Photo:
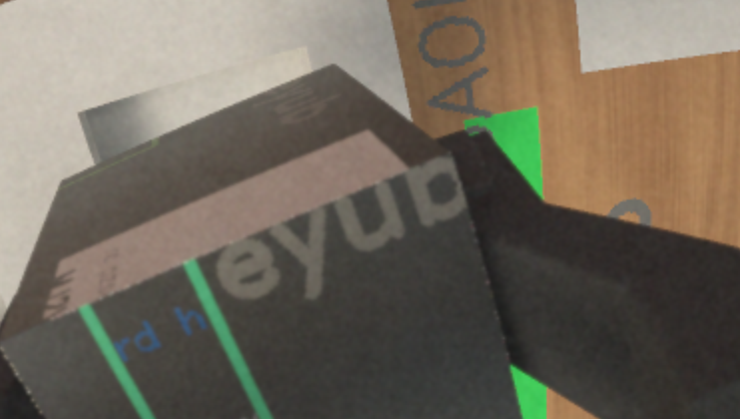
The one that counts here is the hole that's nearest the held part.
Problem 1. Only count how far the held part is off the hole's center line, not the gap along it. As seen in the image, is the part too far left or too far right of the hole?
Too far right

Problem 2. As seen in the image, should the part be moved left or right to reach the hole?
Left

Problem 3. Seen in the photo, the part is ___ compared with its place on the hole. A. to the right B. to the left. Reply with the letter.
A

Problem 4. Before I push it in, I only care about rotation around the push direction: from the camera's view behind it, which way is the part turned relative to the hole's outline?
Counterclockwise

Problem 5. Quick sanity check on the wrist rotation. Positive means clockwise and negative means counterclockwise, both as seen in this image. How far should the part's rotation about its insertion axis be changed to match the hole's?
7°

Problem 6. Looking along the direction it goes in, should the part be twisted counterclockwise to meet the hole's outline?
No.
